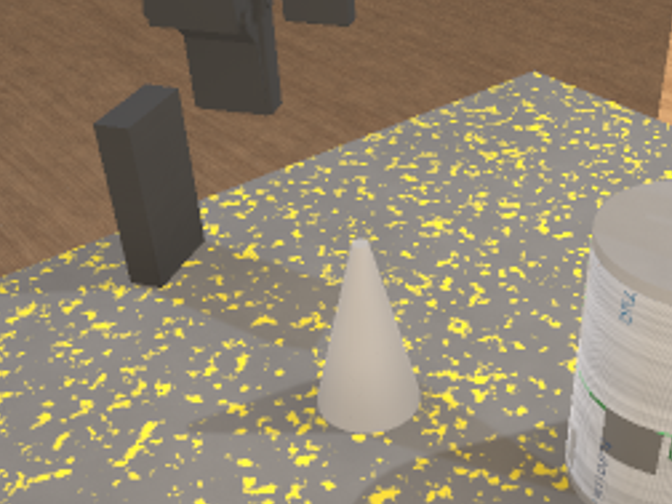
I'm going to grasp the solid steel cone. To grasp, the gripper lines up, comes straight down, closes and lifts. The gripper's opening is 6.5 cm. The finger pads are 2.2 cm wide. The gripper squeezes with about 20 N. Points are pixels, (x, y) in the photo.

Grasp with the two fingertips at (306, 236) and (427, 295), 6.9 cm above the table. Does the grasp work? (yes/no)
yes
